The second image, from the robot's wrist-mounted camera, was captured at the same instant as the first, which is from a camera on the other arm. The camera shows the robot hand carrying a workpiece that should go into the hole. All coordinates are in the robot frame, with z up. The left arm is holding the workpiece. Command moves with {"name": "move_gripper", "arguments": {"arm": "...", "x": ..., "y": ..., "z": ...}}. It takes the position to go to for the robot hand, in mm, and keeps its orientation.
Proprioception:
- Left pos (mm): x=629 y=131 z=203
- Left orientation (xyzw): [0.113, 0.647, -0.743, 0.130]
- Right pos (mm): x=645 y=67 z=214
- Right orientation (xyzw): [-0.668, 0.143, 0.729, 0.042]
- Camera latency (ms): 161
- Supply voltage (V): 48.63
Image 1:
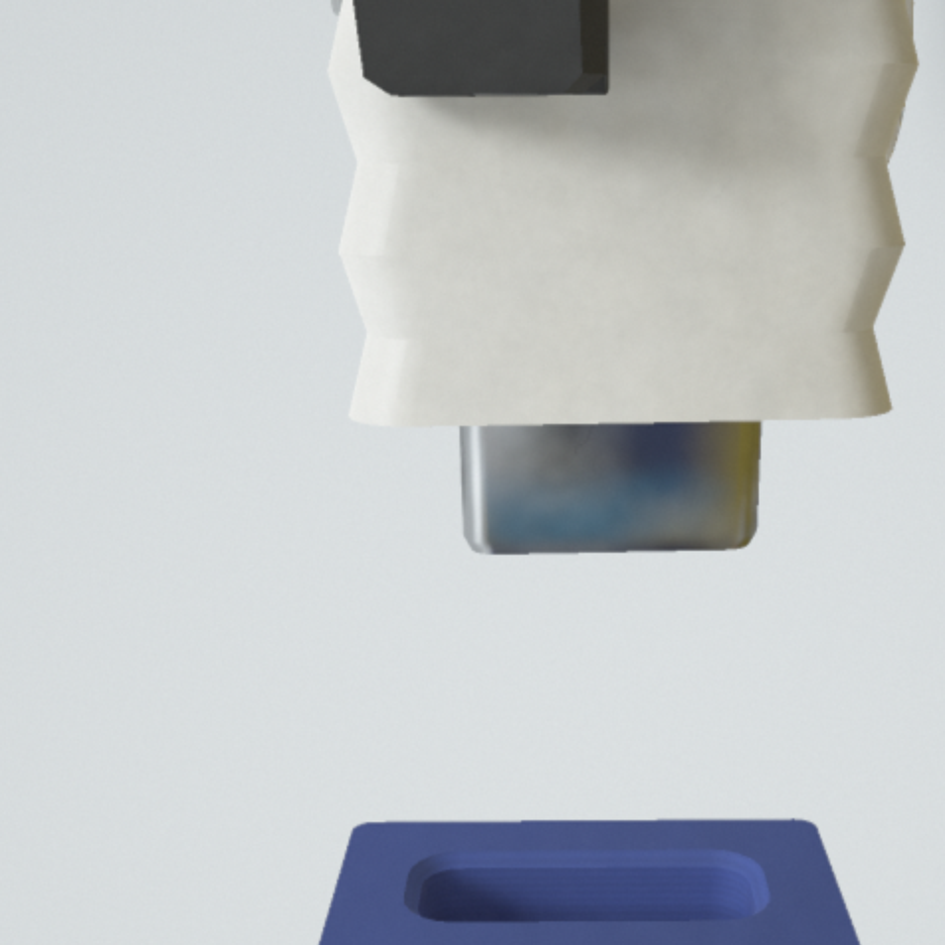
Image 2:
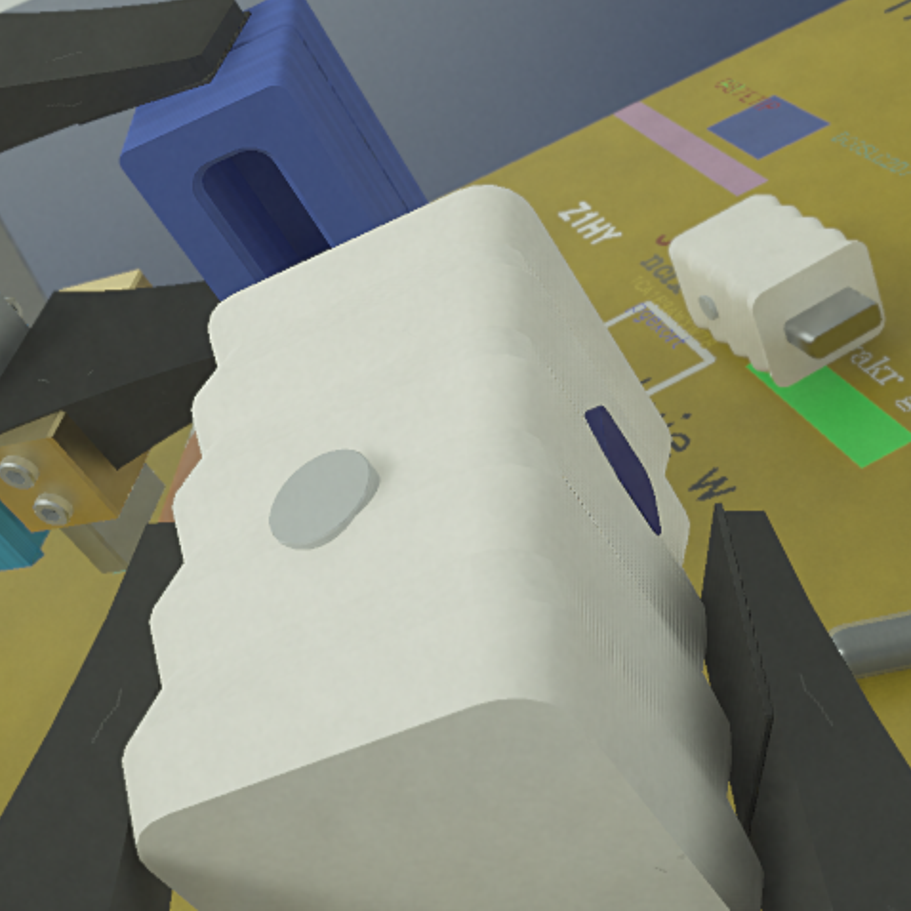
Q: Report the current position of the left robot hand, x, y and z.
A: x=629 y=131 z=203
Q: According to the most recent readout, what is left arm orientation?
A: [0.113, 0.647, -0.743, 0.130]
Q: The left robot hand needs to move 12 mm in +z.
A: {"name": "move_gripper", "arguments": {"arm": "left", "x": 629, "y": 131, "z": 215}}
